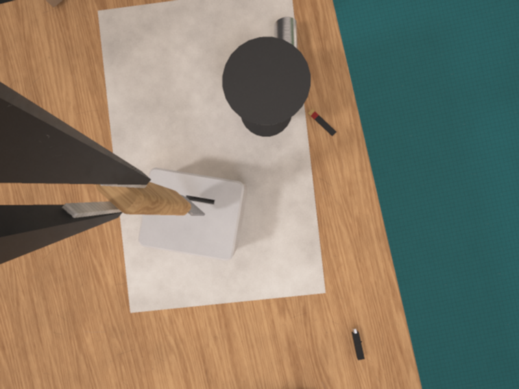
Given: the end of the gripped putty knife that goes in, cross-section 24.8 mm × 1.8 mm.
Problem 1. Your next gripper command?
Tilt the gripped putty knife's back end 3° left and 5° down in the image, pivoting on its tip. Turn it 32° counterclockwise, as seen from its back end. Move the gripped putty knife 0.0058 m up in the image. Then slide it straight in.
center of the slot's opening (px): [199, 199]
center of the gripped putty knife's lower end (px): [195, 206]
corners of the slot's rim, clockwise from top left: [185, 195], [214, 199], [213, 204], [185, 199]
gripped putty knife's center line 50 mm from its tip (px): [180, 203]
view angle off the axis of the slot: 15°
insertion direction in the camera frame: [0.03, 0.00, 1.00]
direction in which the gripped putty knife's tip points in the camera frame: [-0.03, 0.09, 1.00]
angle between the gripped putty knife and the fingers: 5°
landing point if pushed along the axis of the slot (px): [198, 205]
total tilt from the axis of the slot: 6°
